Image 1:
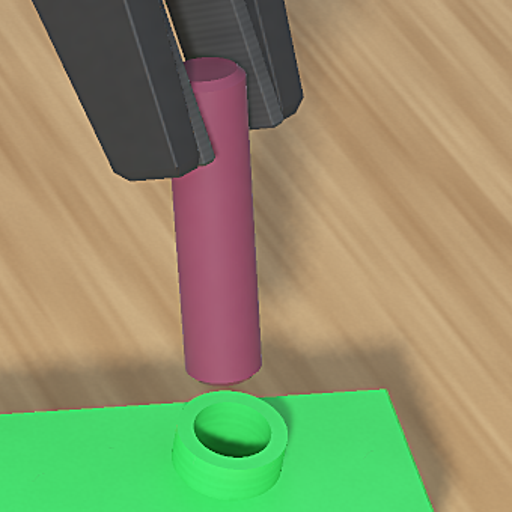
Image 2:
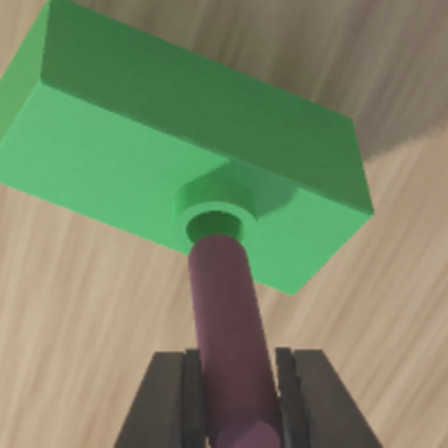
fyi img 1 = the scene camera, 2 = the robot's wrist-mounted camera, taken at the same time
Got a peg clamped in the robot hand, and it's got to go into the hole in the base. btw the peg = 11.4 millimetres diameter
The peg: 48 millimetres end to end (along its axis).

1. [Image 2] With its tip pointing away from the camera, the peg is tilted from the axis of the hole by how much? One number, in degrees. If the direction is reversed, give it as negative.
18
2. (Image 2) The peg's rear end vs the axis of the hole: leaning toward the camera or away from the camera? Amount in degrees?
Toward, 18°
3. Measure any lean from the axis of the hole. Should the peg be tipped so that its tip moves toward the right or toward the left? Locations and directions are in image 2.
Its tip should move toward the right.
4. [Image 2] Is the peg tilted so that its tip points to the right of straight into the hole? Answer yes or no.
no
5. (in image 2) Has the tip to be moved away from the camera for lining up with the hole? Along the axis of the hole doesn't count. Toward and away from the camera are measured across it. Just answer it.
Yes
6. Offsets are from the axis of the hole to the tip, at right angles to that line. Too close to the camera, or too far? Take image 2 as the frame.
Too close.
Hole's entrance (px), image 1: [232, 429]
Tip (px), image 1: [223, 371]
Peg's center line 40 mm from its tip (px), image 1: [207, 120]
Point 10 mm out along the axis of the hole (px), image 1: [241, 381]
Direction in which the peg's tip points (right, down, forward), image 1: [0.10, 0.86, 0.50]
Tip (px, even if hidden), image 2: [217, 257]
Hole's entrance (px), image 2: [215, 230]
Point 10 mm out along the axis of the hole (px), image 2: [218, 272]
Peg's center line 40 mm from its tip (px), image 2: [242, 407]
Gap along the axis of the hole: 9.4 mm
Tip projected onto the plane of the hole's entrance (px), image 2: [214, 218]
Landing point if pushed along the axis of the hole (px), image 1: [215, 416]
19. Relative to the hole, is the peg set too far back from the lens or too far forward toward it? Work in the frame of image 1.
Too far back from the lens, 2.1 mm.
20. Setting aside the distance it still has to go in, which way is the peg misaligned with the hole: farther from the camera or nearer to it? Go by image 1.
Farther
